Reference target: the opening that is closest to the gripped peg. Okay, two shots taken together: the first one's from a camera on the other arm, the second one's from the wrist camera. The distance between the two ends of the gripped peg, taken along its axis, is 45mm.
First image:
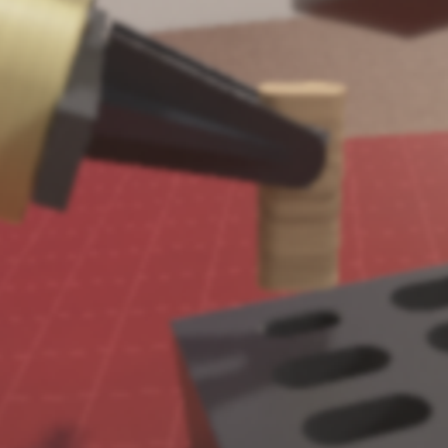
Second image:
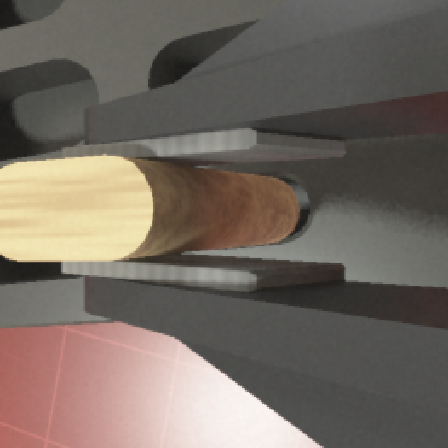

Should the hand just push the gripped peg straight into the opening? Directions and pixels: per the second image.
Not yet. Tilt the gripped peg's tail end 7° right, pivoting on its tip. Twist it 5° counterclockwise, as seen from its tail end. Then push it straight in.
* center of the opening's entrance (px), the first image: (302, 322)
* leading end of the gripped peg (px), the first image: (296, 282)
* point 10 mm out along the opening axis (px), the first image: (298, 284)
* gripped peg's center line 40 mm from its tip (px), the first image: (301, 112)
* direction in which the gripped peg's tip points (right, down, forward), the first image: [-0.02, 0.90, 0.43]
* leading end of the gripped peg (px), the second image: (232, 211)
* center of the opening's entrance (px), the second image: (245, 211)
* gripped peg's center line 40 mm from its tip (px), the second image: (90, 210)
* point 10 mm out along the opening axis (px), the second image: (230, 211)
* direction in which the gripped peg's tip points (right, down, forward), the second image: [0.56, 0.00, 0.83]
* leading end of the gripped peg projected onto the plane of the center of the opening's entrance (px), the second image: (248, 211)
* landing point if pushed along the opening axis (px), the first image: (300, 322)
